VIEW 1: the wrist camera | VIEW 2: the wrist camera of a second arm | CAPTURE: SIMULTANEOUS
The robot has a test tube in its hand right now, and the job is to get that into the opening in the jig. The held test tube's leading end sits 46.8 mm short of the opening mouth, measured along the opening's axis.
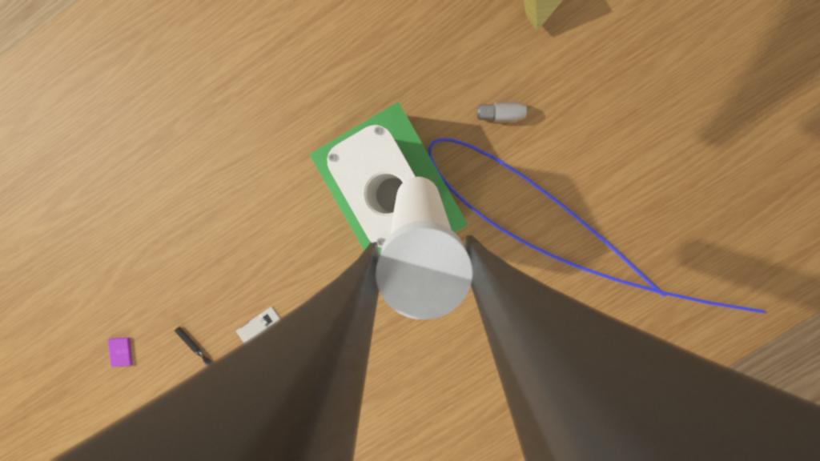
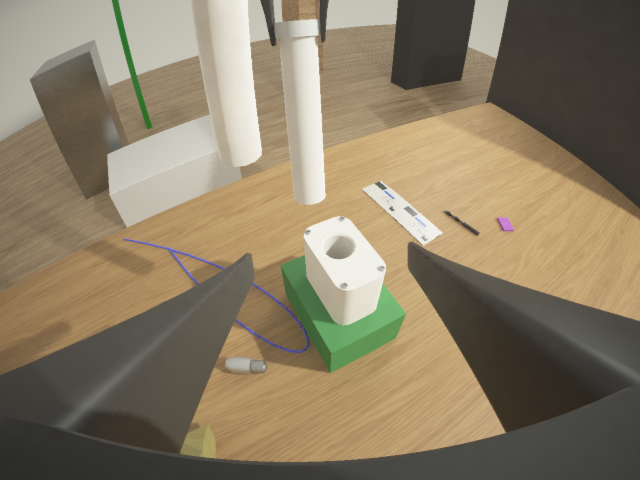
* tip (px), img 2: (309, 197)
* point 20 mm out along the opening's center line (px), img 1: (382, 192)
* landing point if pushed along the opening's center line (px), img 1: (420, 198)
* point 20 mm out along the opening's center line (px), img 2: (339, 228)
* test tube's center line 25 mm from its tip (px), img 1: (418, 207)
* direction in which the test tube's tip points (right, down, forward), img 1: [0.01, -0.24, 0.97]
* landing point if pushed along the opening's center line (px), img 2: (311, 242)
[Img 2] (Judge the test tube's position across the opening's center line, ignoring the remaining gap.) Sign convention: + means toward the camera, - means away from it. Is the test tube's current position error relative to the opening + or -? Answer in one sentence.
The error is -.
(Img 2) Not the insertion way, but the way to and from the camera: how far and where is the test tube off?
3.7 mm too far from the camera
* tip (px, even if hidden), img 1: (418, 197)
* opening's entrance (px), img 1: (386, 193)
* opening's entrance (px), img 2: (338, 245)
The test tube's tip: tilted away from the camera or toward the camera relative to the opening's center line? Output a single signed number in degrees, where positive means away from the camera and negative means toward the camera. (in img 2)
-11
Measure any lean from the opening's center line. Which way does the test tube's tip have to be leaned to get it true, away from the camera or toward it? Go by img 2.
Away
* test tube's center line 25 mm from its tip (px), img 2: (307, 164)
